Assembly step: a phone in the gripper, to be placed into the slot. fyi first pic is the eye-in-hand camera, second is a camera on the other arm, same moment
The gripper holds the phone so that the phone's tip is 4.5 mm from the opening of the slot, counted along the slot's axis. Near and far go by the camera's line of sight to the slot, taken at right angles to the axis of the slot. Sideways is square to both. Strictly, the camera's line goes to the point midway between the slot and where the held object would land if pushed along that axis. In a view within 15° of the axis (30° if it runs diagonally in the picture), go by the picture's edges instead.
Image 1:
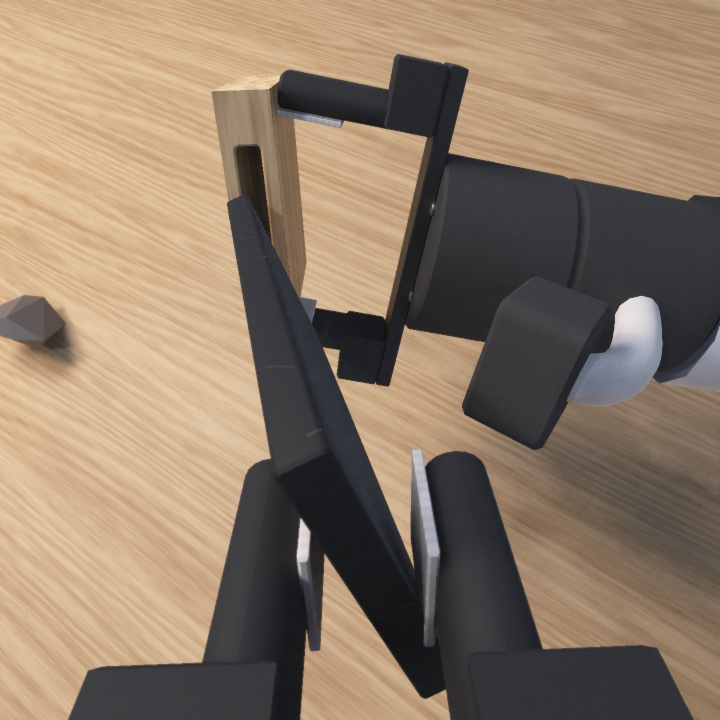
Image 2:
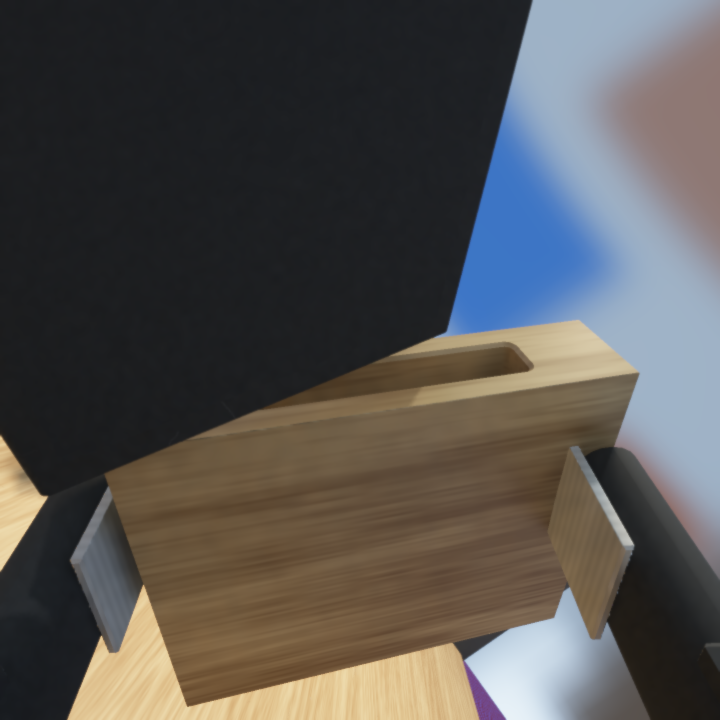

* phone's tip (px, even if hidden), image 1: (276, 276)
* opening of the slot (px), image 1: (259, 239)
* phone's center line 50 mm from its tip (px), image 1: (298, 341)
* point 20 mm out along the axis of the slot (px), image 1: (250, 260)
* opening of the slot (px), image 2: (345, 379)
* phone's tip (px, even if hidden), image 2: (267, 385)
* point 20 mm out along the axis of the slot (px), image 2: (343, 259)
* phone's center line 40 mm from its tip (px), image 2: (246, 83)
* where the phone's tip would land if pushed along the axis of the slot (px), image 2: (270, 410)
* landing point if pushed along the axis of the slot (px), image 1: (278, 271)
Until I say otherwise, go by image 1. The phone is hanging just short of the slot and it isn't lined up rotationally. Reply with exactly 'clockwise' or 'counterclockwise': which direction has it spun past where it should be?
counterclockwise
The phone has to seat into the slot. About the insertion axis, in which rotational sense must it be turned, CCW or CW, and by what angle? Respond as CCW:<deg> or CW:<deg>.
CW:19
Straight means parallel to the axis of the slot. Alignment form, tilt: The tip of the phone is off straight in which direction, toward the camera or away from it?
The tip is off straight by 7° away from the camera.
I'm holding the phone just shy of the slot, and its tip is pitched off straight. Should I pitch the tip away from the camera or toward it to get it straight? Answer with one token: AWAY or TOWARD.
TOWARD
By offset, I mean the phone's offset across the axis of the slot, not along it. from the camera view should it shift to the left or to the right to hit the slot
to the left
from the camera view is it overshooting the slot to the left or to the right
to the right
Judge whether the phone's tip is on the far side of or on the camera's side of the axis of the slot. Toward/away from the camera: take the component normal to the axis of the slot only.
far side
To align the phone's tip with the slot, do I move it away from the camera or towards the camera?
towards
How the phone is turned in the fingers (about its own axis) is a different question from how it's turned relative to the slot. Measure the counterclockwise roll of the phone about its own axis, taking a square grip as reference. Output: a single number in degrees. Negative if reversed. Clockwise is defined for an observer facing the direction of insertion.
19
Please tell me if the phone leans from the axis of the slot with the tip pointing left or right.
left
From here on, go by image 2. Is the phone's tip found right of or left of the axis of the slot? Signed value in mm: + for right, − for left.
-11
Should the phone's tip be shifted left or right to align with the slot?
right
